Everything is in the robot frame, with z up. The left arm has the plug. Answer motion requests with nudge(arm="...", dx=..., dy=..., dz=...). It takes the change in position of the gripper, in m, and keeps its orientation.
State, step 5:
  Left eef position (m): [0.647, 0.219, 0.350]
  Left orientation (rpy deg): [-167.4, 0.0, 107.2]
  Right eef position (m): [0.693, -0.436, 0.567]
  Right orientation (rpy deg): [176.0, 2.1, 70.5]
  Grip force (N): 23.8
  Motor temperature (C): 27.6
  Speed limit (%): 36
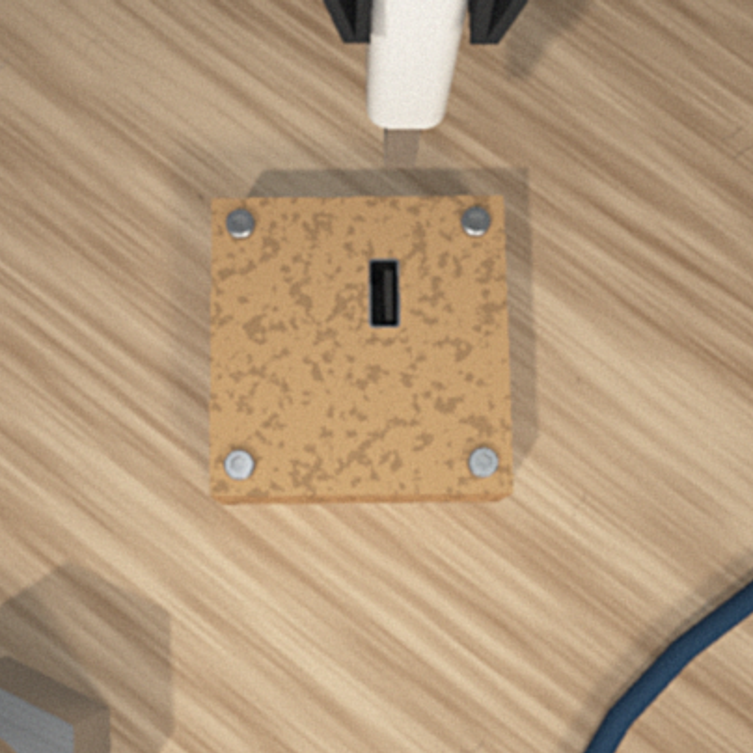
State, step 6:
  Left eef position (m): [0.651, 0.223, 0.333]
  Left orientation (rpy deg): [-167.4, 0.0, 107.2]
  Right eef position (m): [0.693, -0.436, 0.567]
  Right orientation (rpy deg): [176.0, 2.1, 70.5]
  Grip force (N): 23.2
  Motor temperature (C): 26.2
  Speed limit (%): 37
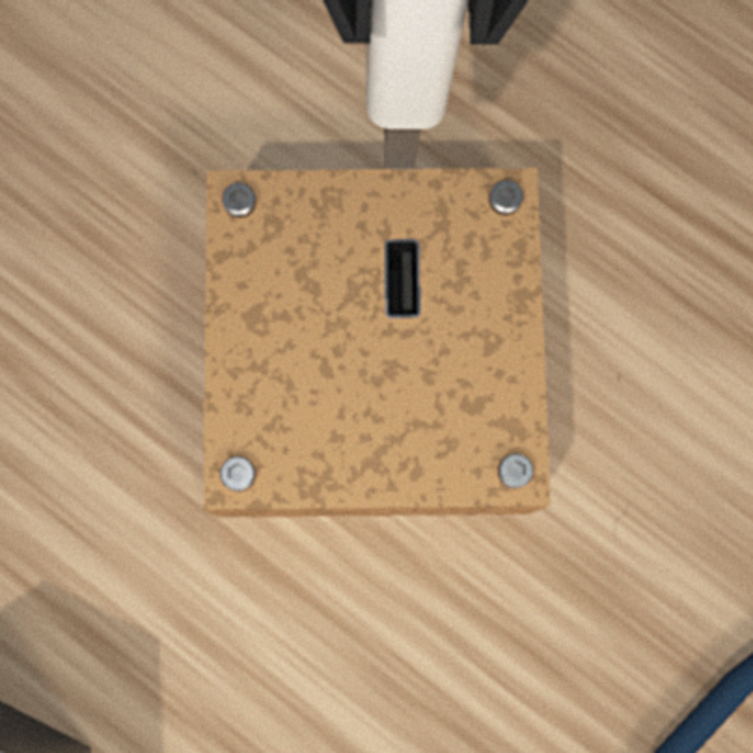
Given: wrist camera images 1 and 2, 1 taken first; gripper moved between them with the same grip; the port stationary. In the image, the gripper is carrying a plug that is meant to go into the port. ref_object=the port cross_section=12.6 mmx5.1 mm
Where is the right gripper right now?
[0.693, -0.436, 0.567]

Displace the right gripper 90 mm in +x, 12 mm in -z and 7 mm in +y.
nudge(arm="right", dx=0.090, dy=0.007, dz=-0.012)
